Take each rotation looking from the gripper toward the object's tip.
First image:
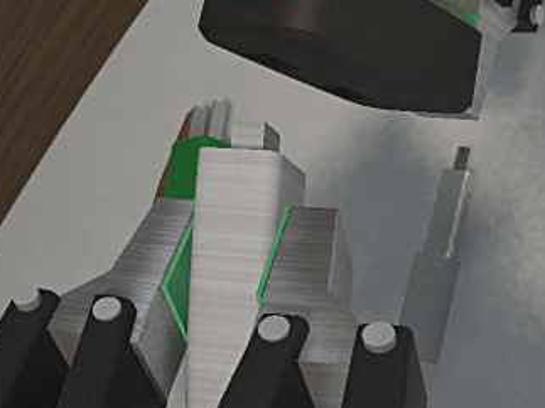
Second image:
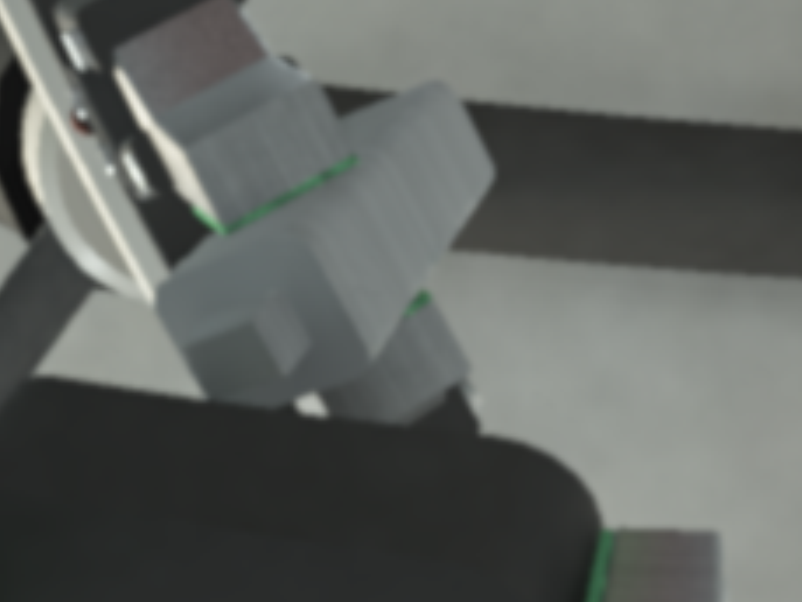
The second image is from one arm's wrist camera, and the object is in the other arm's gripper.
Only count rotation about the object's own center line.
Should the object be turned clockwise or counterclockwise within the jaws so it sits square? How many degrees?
0°
